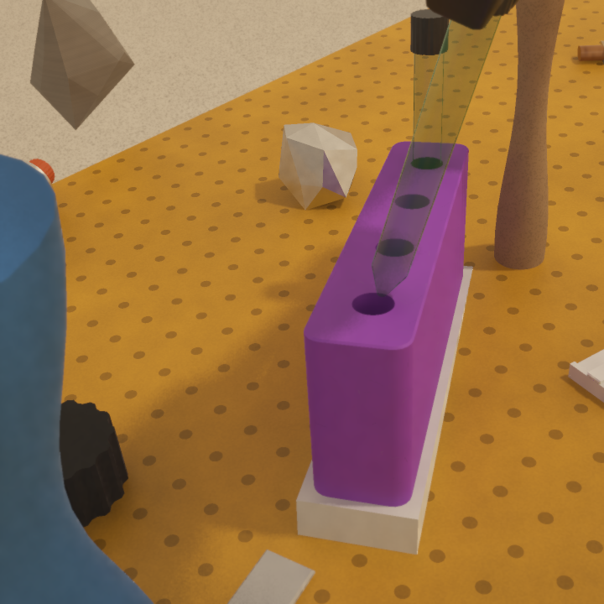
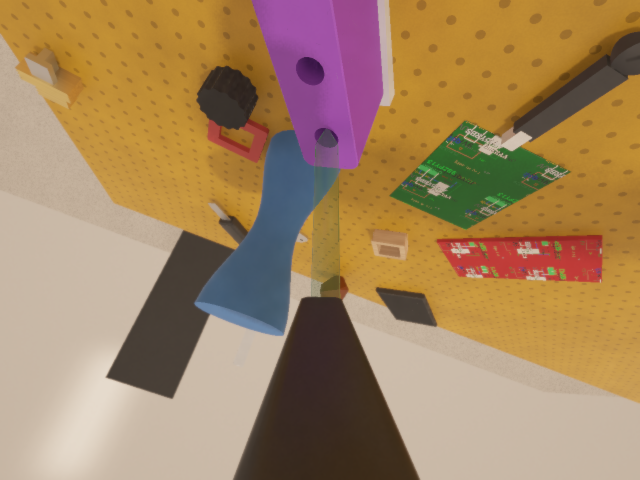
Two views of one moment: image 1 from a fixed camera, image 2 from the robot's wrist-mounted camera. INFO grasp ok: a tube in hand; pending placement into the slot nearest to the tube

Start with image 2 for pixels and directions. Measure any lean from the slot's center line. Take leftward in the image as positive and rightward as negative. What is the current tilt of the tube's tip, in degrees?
17°
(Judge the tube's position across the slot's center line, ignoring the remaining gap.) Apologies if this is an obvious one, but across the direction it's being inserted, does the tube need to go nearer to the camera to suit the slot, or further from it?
further
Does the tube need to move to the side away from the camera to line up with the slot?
Yes
